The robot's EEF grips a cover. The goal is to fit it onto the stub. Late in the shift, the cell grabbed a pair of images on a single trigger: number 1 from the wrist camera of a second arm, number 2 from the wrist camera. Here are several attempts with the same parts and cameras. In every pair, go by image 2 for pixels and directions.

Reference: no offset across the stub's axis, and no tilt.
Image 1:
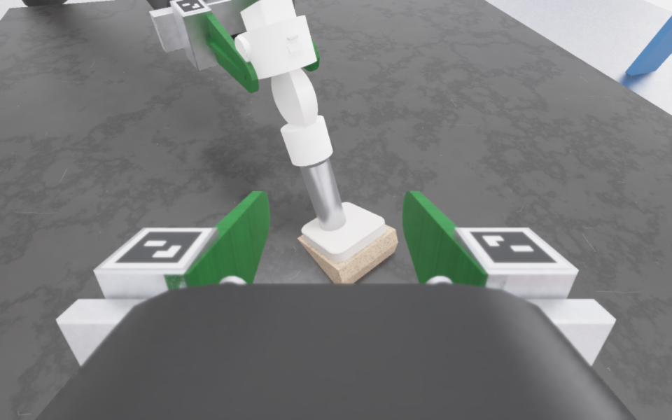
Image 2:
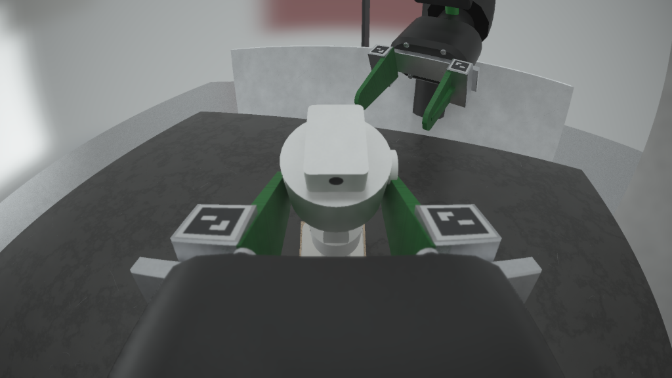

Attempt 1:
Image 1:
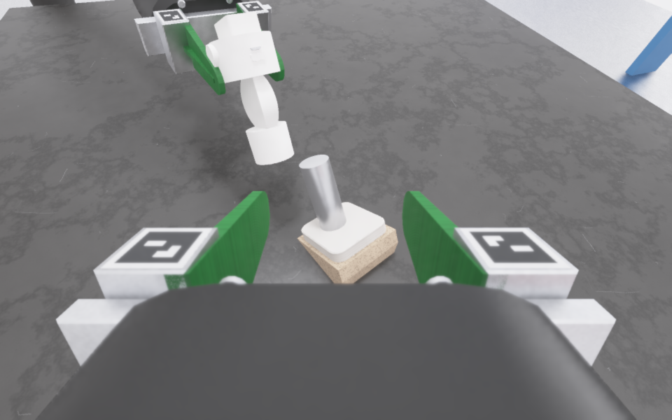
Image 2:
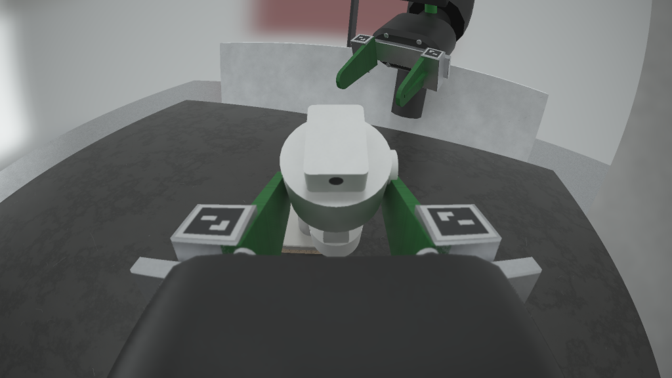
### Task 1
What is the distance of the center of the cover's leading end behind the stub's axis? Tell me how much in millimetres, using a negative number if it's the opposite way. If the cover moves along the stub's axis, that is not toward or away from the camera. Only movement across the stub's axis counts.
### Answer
-29.7
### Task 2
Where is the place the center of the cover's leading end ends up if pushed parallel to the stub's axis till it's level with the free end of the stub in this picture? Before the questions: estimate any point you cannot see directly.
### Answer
(335, 236)

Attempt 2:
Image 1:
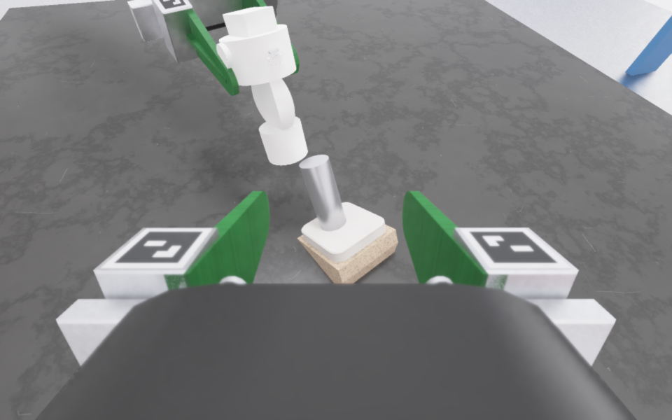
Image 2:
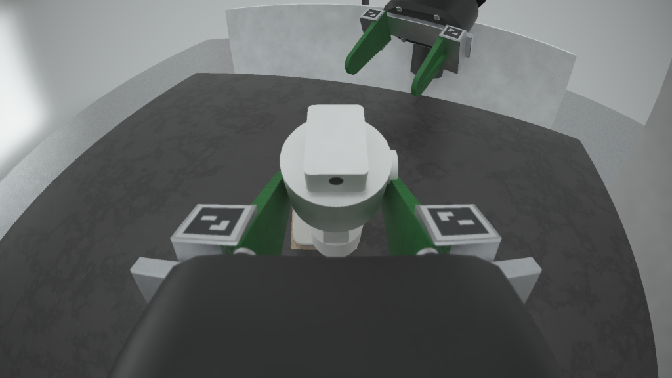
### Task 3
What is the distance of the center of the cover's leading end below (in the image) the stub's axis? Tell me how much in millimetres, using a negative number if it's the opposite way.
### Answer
22.6
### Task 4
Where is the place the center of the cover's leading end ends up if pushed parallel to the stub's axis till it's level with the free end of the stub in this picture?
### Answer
(335, 236)

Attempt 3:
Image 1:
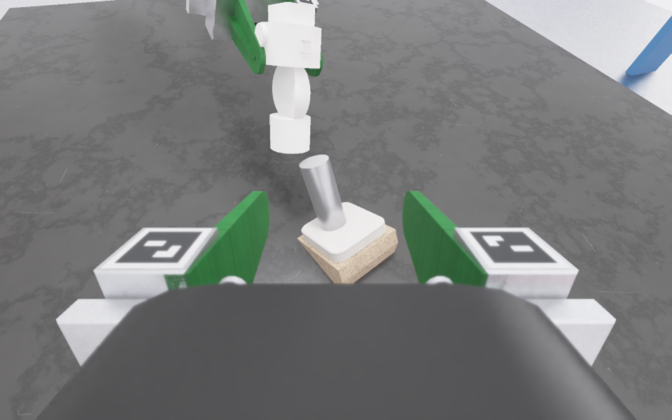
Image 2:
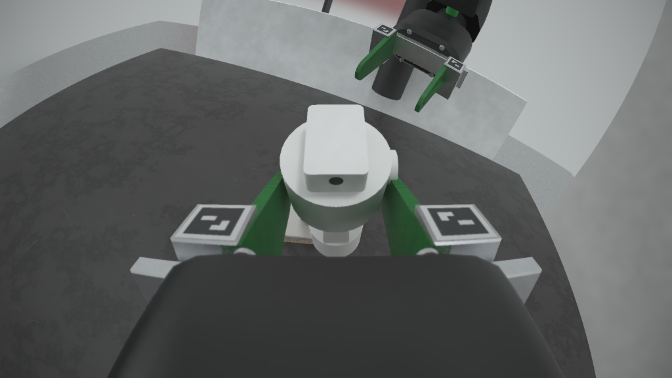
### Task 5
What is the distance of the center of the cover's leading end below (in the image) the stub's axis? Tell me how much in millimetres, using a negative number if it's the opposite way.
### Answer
29.4
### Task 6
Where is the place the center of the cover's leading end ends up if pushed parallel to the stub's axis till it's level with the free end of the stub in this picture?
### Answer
(332, 236)

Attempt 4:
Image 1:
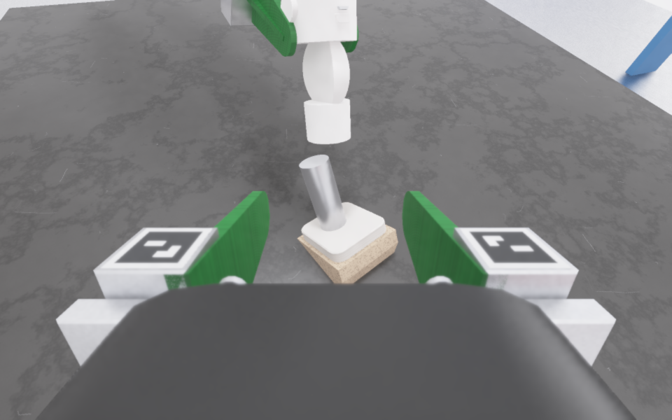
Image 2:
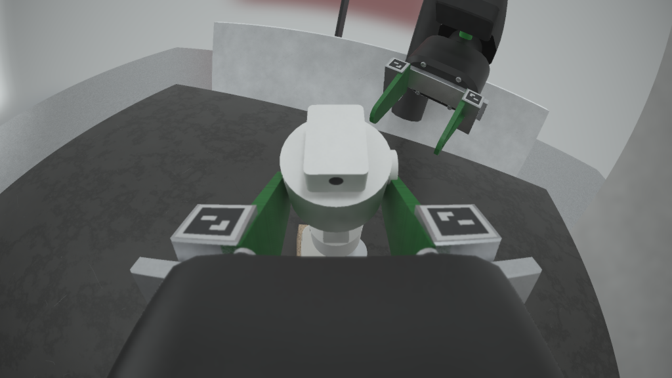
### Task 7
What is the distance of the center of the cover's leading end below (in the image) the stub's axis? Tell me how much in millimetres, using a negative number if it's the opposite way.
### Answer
-7.1
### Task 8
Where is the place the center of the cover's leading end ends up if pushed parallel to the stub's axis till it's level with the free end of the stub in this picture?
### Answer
(331, 240)

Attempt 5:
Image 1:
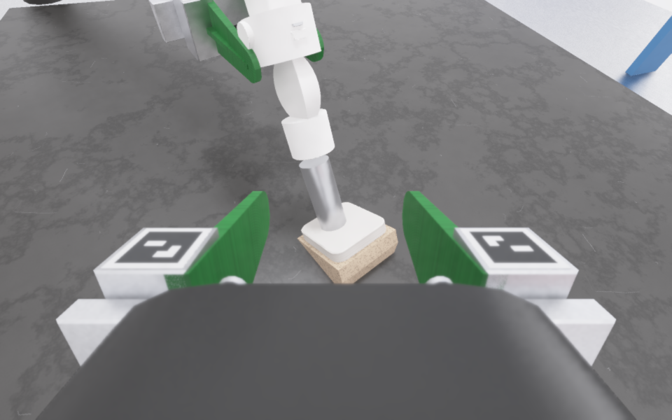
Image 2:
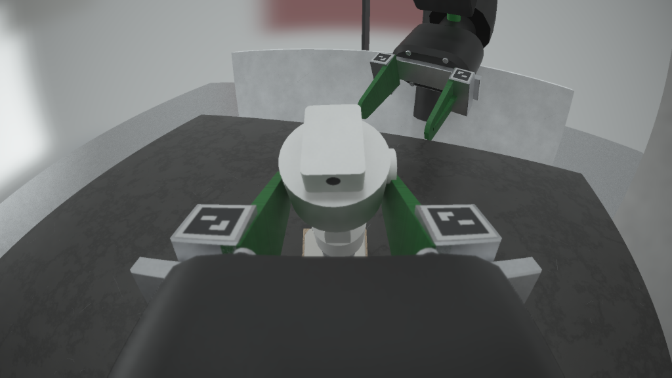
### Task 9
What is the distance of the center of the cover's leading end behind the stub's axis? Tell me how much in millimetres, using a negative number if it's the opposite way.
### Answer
4.9
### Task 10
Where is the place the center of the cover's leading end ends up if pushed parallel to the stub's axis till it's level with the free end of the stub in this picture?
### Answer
(339, 239)
